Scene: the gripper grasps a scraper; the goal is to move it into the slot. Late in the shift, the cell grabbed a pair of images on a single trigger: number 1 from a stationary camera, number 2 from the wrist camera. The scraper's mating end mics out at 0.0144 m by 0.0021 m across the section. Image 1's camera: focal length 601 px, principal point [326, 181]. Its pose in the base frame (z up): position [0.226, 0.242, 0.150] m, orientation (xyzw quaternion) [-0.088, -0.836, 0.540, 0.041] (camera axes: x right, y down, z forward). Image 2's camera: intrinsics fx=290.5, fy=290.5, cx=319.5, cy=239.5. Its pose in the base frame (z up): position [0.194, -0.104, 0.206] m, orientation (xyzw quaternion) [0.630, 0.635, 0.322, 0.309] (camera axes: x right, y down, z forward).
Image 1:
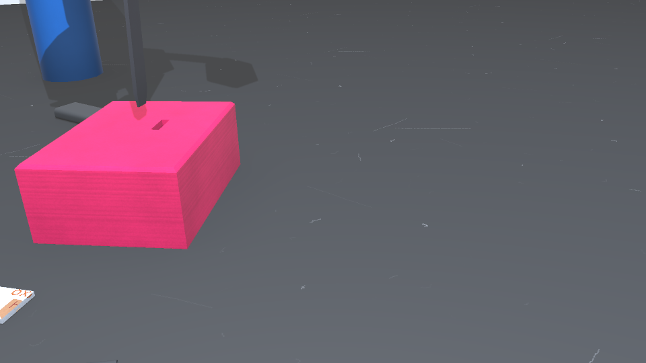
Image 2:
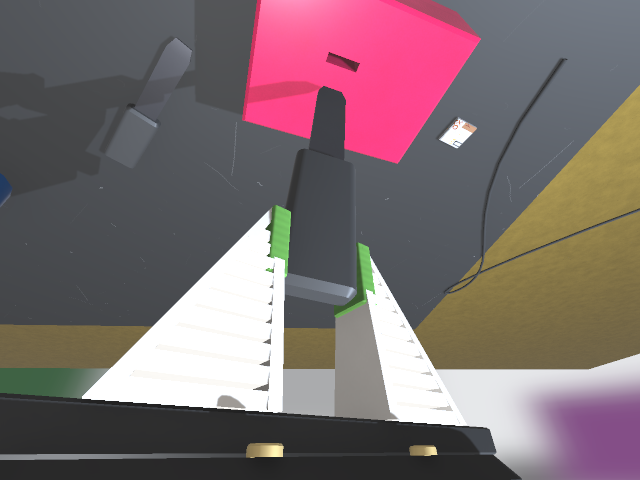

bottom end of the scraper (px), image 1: [141, 105]
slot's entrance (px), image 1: [160, 124]
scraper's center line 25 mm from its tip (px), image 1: [137, 59]
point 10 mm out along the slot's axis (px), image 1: [157, 107]
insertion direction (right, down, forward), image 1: [0.03, 0.91, 0.41]
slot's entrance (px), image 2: [342, 62]
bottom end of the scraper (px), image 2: [332, 89]
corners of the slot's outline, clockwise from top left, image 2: [328, 51], [359, 63], [356, 72], [325, 61]
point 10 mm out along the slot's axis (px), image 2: [344, 71]
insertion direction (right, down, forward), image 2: [-0.01, -0.80, 0.60]
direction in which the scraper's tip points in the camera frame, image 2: [0.07, -0.77, 0.63]
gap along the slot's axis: 0.0103 m
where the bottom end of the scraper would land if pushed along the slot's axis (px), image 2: [331, 80]
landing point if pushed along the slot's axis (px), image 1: [144, 122]

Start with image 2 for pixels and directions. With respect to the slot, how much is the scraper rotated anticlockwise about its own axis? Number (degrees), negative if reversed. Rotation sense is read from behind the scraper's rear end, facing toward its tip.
1

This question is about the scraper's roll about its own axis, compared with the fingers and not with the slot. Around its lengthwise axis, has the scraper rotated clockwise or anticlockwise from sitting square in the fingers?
anticlockwise

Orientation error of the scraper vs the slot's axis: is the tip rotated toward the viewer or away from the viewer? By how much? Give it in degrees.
away, 3 degrees

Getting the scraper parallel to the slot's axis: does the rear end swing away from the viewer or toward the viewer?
away

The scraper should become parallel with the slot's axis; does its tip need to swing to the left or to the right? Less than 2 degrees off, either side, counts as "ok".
left

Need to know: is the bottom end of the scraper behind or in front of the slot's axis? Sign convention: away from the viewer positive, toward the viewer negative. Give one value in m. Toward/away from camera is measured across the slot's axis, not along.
0.0079

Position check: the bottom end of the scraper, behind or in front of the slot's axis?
behind

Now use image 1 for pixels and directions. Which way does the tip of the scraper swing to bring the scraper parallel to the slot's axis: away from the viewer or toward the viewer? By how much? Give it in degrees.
away, 4 degrees
